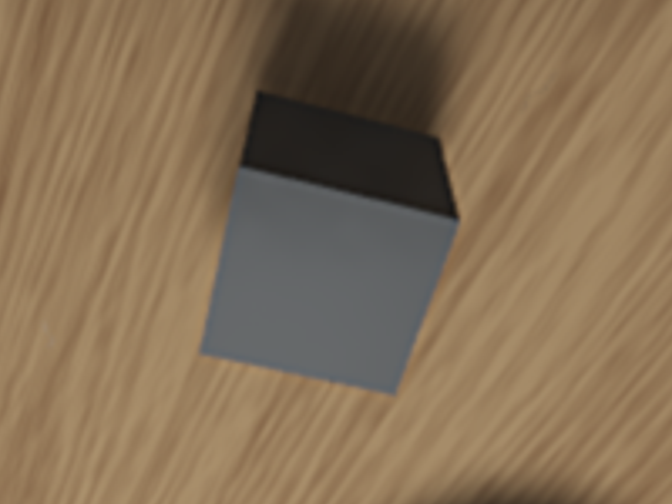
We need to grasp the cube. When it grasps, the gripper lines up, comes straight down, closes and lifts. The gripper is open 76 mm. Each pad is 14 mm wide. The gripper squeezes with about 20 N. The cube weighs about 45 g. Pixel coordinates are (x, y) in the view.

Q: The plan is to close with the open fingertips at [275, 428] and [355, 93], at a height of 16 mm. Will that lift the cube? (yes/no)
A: yes
